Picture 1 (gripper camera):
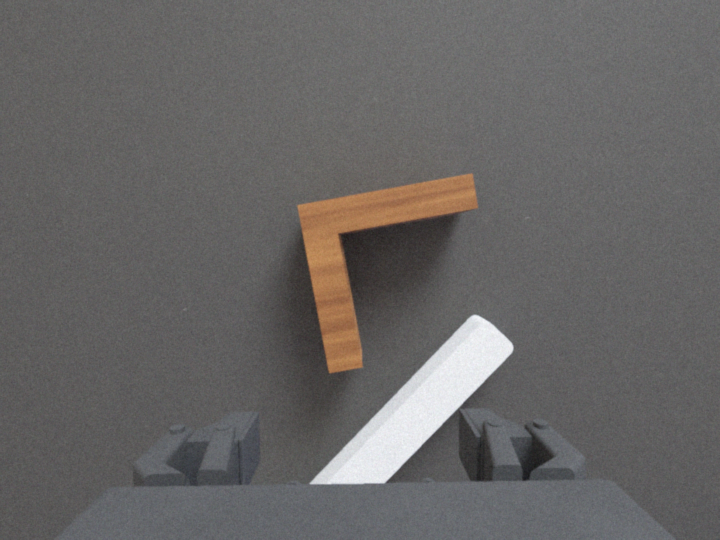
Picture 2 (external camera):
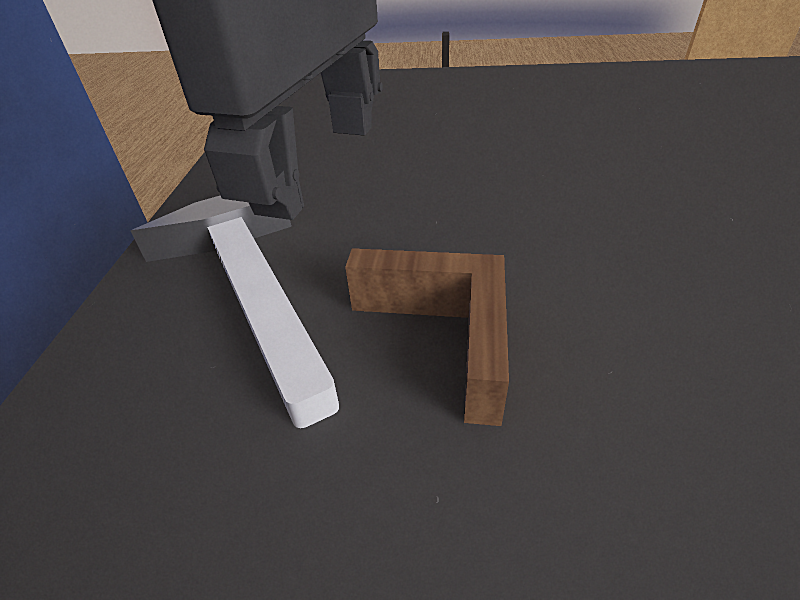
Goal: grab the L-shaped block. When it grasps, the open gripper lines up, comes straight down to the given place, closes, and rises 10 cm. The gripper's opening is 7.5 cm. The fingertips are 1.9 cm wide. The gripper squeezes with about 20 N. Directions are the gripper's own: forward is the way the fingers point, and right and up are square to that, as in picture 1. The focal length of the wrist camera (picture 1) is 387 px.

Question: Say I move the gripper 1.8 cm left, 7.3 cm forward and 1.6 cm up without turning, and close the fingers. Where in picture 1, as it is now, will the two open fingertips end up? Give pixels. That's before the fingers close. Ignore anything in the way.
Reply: (260, 345) and (393, 343)

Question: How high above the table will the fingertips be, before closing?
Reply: 2.3 cm

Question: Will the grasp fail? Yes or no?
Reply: No
